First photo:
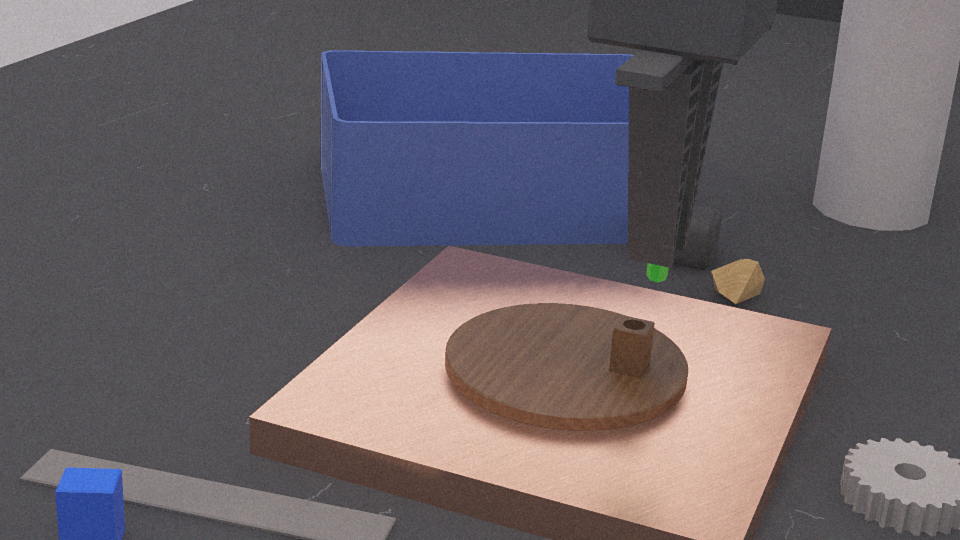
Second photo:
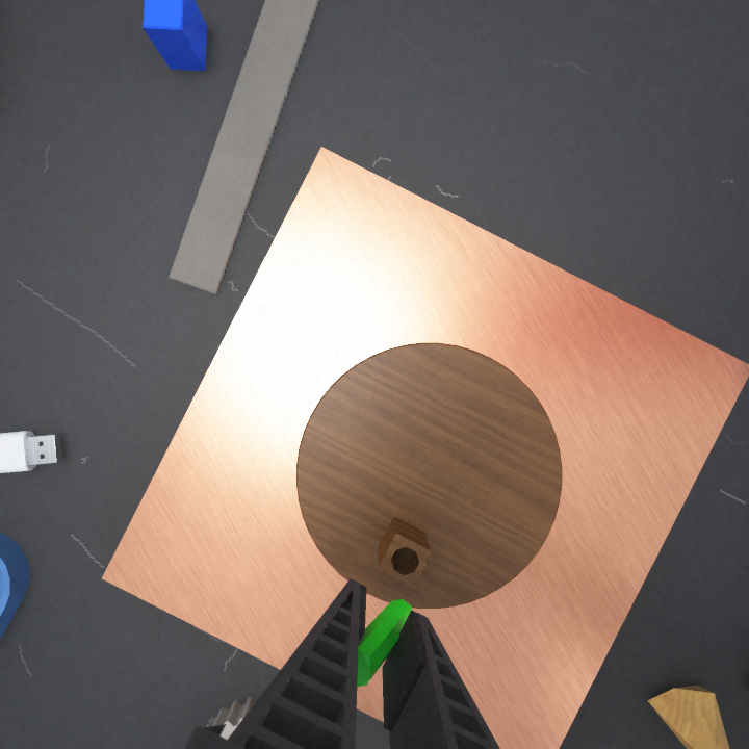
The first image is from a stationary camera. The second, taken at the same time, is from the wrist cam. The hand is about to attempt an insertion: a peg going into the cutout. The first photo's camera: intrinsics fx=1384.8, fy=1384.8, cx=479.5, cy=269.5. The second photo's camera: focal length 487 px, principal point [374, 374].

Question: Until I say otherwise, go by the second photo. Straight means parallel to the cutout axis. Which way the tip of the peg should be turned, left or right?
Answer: It should be turned to the left.
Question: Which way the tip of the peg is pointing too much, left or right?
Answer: It points too much to the right.
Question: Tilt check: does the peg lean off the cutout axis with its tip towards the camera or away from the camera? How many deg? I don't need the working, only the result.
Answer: away, 8°
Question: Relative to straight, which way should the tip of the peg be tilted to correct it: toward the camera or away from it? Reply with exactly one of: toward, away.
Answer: toward
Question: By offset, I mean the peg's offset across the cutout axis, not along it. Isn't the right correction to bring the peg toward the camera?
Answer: Yes
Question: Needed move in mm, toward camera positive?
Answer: 5.9 mm
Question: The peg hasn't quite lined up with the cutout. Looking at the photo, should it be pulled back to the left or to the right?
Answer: It should be pulled back to the right.
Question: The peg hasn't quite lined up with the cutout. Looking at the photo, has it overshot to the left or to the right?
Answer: It has overshot to the left.
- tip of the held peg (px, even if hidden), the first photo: [656, 275]
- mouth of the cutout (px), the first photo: [634, 324]
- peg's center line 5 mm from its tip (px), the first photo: [657, 266]
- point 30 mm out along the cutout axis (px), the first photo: [641, 258]
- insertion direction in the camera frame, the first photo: [-0.06, 0.91, 0.41]
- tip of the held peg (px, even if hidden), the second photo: [400, 613]
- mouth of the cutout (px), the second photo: [405, 561]
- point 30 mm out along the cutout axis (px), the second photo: [411, 601]
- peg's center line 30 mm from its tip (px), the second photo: [362, 659]
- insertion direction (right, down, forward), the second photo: [0.00, 0.00, 1.00]
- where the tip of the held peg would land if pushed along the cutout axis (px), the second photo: [397, 579]
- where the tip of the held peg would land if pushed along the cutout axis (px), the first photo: [650, 328]
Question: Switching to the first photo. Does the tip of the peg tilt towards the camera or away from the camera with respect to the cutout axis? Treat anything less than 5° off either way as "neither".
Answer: away
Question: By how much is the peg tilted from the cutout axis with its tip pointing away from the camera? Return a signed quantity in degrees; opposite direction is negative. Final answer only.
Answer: 22
